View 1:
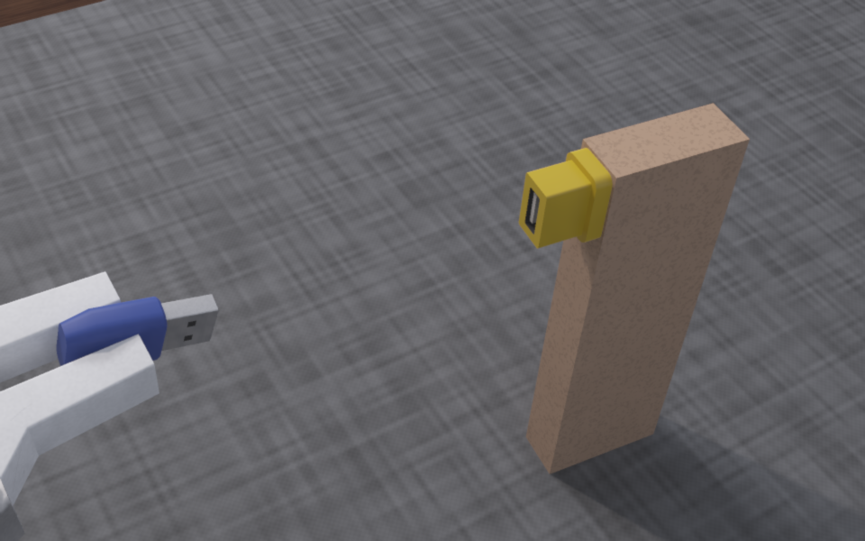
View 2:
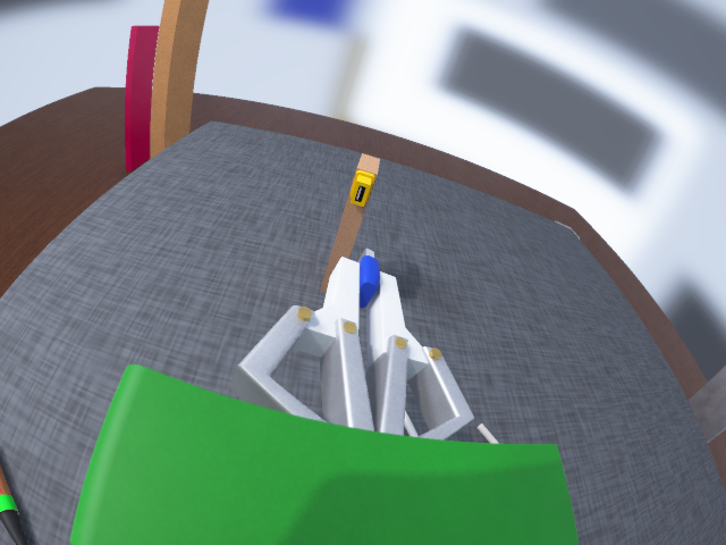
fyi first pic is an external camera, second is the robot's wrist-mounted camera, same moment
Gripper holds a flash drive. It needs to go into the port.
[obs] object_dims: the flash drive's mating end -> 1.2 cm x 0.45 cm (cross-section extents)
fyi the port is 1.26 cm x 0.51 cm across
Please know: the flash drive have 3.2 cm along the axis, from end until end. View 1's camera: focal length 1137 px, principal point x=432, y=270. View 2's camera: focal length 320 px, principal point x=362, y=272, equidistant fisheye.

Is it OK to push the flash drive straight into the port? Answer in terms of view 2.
Not yet. Swing the flash drive's tail end 4° to the left and 11° further from the camera, pivoting on its tip. Twist it 10° anticlockwise, as seen from its tail end. Move the flash drive 10.0 mm to the left and 5.6 mm further from the camera. Then slide it straight in.
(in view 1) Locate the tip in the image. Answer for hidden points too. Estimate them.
x=211, y=317
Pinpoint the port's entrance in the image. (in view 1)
x=532, y=211
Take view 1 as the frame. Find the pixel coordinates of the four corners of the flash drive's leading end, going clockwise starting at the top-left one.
x=212, y=293, x=219, y=309, x=210, y=341, x=204, y=325
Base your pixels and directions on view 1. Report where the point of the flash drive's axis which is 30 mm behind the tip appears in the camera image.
x=72, y=344
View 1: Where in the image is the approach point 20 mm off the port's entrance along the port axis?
x=461, y=231
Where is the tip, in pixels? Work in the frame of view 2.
x=364, y=259
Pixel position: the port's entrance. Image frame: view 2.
x=360, y=194
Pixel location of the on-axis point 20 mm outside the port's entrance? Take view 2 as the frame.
x=357, y=206
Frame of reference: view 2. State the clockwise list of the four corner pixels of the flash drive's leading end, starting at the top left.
x=365, y=247, x=374, y=251, x=362, y=271, x=354, y=267
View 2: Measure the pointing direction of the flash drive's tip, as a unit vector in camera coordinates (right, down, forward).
[0.00, -0.46, 0.89]
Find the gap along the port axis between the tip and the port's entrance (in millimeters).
86.4 mm
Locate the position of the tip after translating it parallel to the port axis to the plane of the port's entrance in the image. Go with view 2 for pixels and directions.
x=375, y=189
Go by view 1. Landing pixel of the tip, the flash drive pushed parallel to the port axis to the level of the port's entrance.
x=553, y=215
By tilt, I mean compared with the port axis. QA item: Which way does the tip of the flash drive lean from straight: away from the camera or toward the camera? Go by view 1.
The tip leans 10° away from the camera.
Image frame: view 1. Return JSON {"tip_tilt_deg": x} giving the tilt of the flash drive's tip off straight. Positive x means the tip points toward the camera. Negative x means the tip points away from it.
{"tip_tilt_deg": -10}
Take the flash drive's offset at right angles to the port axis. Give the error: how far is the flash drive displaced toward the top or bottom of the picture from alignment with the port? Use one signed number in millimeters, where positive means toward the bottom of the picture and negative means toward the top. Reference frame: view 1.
+2.5 mm
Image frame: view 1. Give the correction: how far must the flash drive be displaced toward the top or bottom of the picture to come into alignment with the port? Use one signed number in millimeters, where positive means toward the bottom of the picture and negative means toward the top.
-2.5 mm
